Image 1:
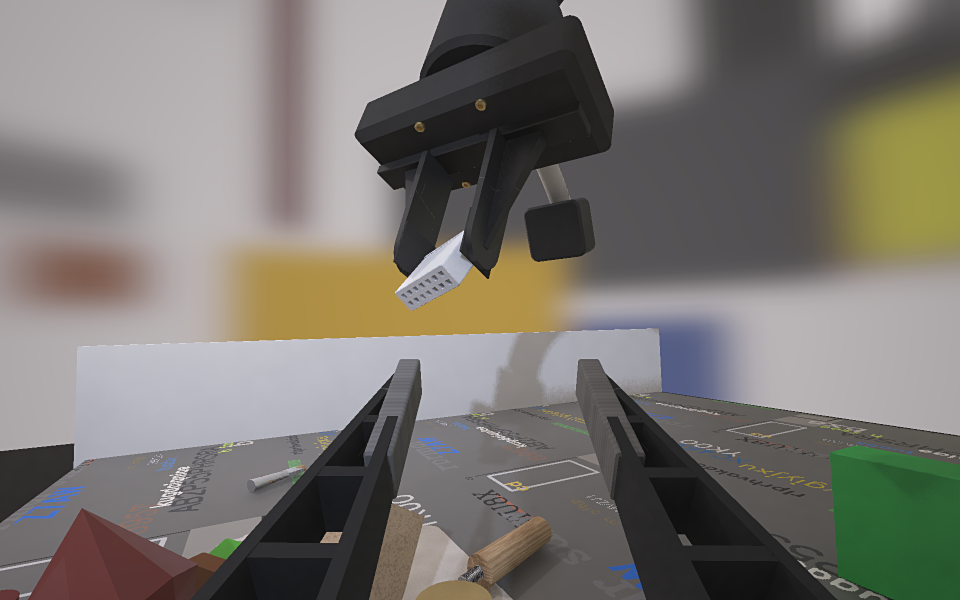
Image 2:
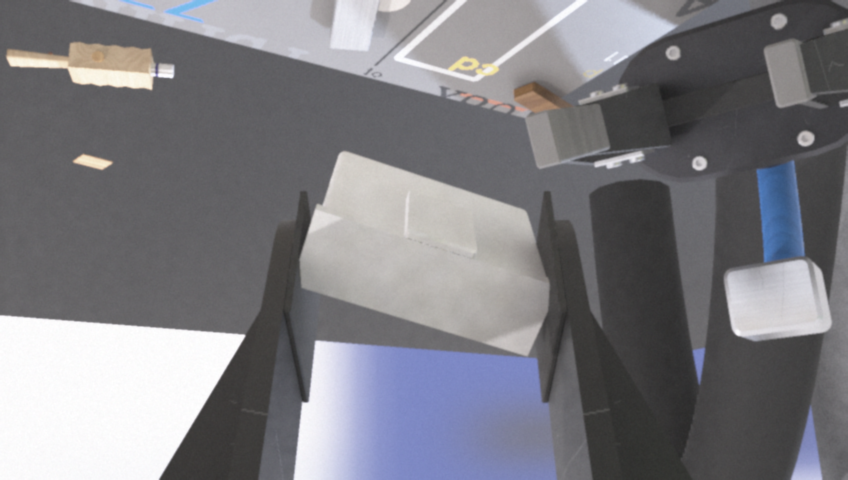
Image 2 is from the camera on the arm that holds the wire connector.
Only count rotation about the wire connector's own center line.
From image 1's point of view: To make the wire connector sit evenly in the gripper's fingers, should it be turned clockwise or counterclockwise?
Clockwise
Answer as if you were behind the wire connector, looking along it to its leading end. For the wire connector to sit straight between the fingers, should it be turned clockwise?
No
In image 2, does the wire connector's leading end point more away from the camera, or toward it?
Away
